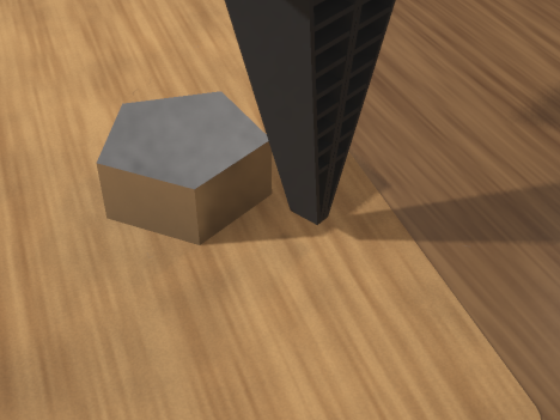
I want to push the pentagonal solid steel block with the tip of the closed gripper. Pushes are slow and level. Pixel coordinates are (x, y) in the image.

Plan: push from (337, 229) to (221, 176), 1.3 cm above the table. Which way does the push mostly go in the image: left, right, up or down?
left

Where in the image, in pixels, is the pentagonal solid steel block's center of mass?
(184, 163)

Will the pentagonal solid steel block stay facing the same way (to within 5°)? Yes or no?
Yes
